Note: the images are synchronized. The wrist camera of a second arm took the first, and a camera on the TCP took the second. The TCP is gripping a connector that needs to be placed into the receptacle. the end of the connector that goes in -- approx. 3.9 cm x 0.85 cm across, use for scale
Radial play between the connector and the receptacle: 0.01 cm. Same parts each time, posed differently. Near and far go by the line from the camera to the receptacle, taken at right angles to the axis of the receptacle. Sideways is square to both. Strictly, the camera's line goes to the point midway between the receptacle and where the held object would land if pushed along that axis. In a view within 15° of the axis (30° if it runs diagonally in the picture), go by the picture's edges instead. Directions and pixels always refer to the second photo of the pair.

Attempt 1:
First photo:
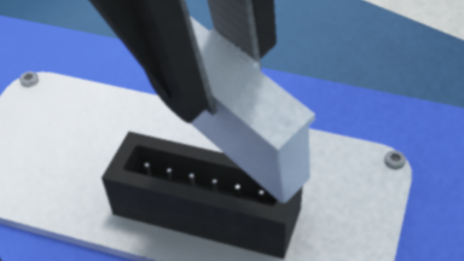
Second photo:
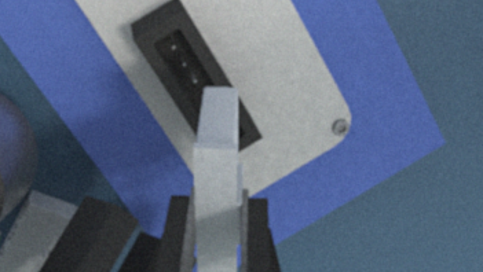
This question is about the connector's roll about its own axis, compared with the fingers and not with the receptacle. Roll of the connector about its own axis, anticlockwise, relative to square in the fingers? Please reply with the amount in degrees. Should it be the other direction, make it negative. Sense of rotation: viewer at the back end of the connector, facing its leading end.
0

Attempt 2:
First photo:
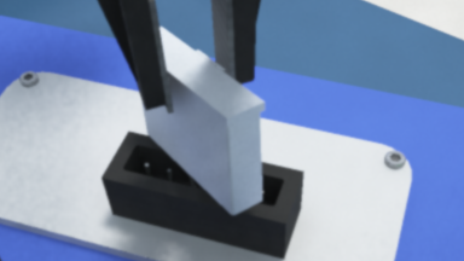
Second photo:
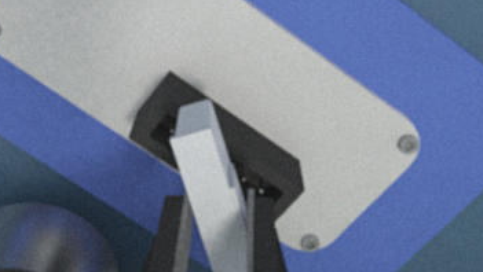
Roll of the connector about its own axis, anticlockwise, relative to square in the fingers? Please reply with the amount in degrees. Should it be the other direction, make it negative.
17
